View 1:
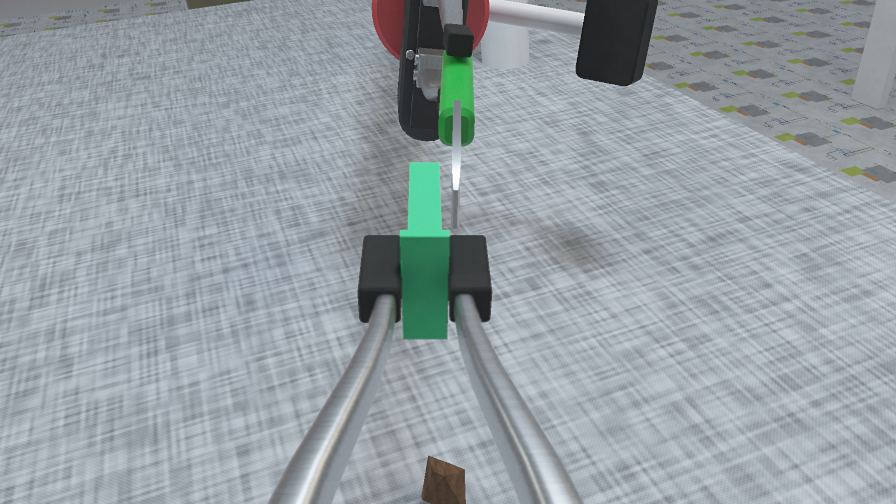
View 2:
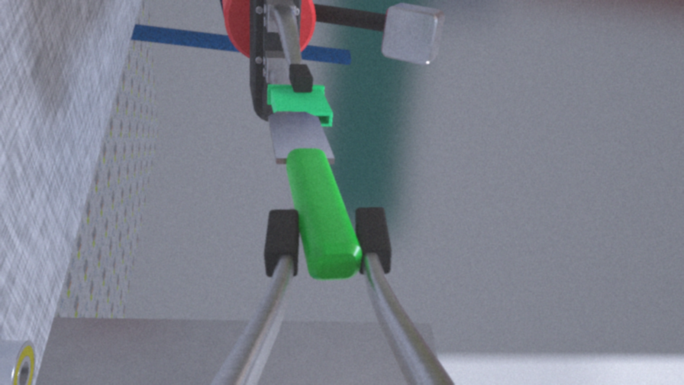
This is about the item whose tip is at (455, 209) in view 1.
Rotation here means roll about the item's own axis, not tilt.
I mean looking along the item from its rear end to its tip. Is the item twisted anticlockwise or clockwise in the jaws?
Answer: Clockwise
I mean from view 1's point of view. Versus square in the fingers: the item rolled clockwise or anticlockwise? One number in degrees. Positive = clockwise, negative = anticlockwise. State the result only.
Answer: -5
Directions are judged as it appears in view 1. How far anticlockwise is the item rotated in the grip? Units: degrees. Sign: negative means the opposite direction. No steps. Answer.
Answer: 5
